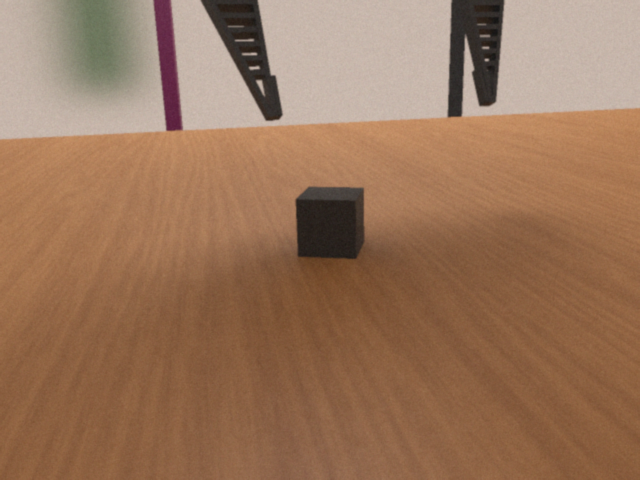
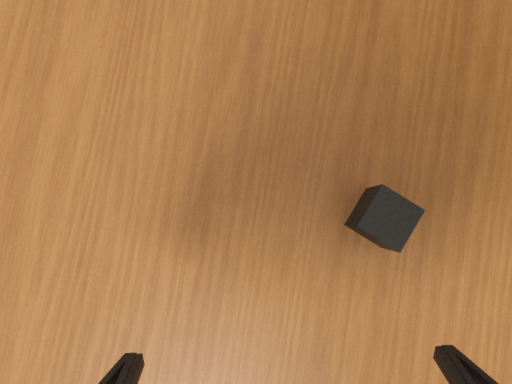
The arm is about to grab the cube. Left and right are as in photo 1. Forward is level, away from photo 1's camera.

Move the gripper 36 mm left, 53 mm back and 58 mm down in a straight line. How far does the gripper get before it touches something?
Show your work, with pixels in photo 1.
Path of the gripper's tip: (388, 110) to (310, 273)
Height above the table: 45 mm to -13 mm
After 67 mm, a finger hits the table at (442, 217).
Answer: About 67 mm
